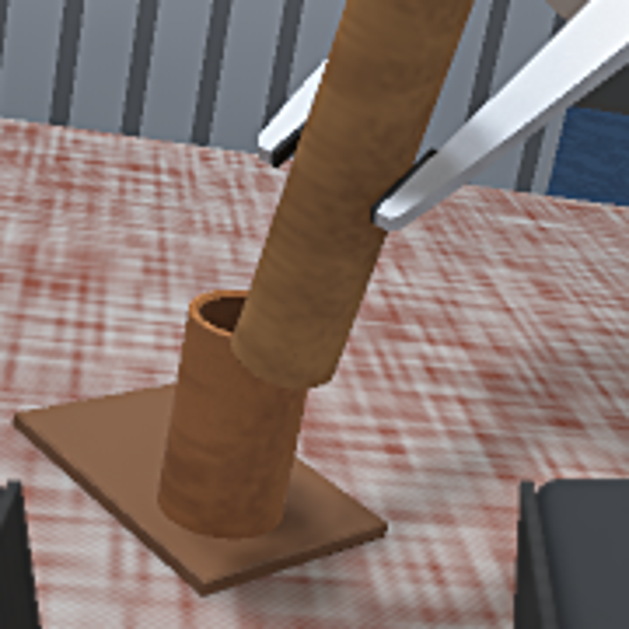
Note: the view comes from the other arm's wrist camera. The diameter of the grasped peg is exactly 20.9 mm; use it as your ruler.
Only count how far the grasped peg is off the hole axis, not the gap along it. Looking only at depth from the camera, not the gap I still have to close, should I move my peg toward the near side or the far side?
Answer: Toward the far side.
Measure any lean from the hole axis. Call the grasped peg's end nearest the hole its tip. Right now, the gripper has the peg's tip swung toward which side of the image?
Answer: Left
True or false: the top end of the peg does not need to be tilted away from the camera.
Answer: False
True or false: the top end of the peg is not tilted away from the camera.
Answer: True
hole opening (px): (255, 314)
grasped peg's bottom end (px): (281, 362)
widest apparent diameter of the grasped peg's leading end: 94 px
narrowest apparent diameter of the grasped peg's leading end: 45 px
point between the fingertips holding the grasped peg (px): (322, 187)
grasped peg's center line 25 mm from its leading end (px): (321, 250)
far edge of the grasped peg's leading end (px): (285, 341)
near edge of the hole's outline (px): (250, 335)
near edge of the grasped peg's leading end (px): (277, 385)
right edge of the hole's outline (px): (310, 324)
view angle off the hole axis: 68 degrees
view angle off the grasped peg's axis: 62 degrees
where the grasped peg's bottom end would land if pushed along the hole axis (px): (278, 376)
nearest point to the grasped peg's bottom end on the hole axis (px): (257, 301)
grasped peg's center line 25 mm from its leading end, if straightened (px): (304, 242)
